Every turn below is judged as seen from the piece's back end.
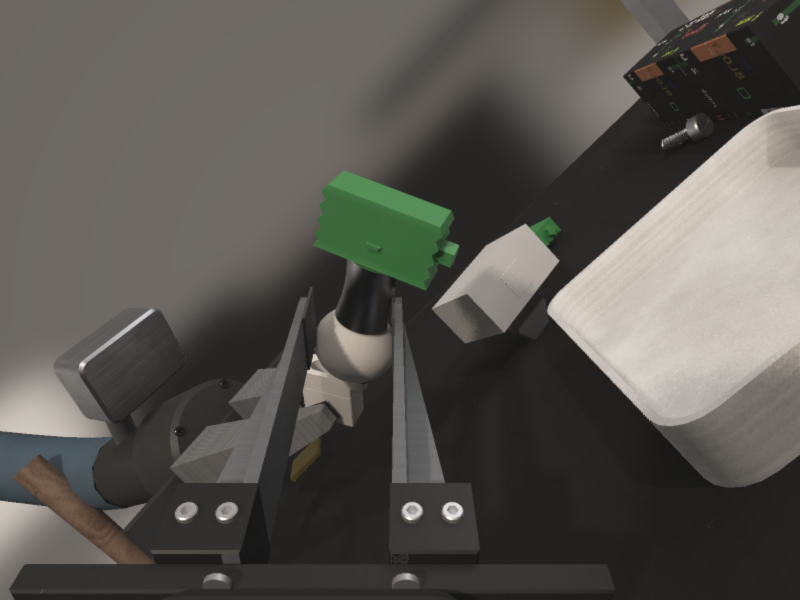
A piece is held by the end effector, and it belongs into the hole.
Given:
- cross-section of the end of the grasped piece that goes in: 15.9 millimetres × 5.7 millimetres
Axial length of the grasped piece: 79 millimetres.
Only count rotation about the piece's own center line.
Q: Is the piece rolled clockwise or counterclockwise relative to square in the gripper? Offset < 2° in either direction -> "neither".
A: clockwise

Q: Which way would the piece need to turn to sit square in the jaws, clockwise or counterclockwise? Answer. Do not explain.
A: counterclockwise

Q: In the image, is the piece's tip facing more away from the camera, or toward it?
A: away
